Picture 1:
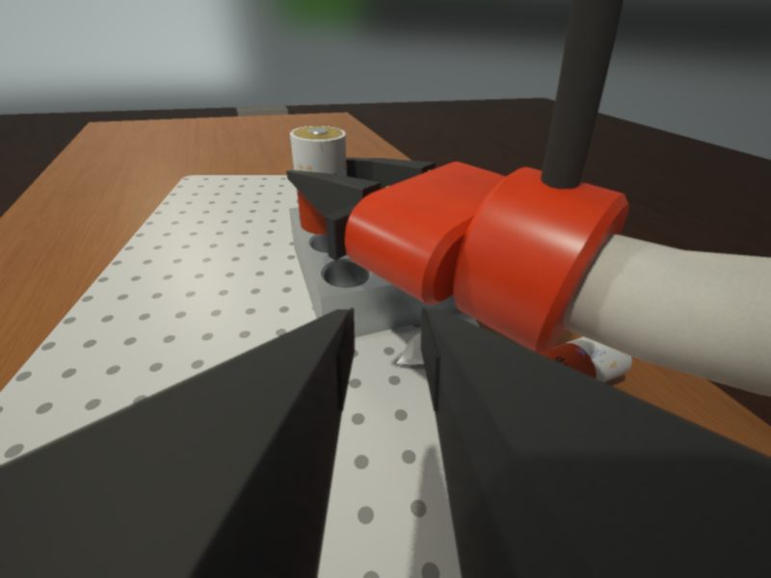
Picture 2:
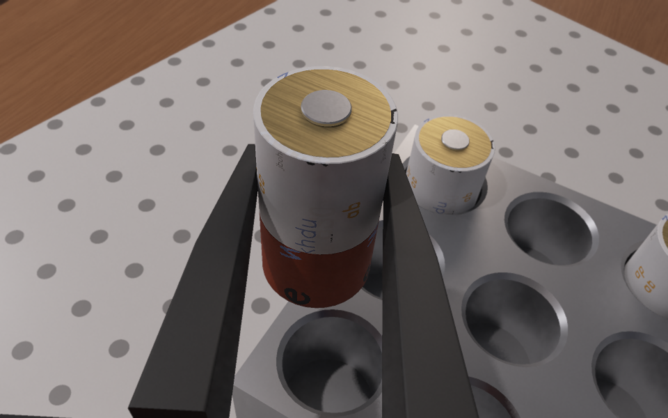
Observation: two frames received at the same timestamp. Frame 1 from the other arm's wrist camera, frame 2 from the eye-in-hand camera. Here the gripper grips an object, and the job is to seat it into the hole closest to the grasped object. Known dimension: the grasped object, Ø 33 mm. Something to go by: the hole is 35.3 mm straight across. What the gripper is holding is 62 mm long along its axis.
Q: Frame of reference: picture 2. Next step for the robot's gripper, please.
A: Move the object 8.6 mm right and 13.1 mm to the near side. Then slide it straight in.

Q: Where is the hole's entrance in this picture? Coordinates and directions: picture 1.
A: (346, 272)

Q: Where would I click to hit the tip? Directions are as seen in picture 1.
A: (324, 223)

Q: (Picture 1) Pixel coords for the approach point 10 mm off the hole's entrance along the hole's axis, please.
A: (346, 261)

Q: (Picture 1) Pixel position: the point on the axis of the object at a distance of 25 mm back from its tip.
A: (321, 189)

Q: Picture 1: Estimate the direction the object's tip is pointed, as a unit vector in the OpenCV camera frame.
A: [-0.04, 0.79, 0.61]

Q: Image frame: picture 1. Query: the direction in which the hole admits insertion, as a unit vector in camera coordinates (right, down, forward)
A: [-0.04, 0.79, 0.61]

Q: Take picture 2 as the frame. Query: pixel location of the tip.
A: (316, 261)

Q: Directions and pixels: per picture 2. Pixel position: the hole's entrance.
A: (333, 359)

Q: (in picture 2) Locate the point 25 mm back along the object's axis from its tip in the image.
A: (319, 210)

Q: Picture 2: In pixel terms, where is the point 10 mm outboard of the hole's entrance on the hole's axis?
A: (335, 346)

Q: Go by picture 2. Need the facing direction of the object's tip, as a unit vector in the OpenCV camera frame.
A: [-0.06, 0.63, 0.77]

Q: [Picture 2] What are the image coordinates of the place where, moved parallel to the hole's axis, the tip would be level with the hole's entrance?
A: (312, 323)

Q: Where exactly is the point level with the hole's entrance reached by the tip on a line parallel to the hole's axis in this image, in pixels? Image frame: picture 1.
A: (327, 269)

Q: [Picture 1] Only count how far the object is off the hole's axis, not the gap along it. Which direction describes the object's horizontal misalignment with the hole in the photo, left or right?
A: Left

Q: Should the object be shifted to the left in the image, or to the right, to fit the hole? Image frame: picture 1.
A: It should be shifted to the right.

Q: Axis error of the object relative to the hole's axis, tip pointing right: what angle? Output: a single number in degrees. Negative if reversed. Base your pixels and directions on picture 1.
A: 0
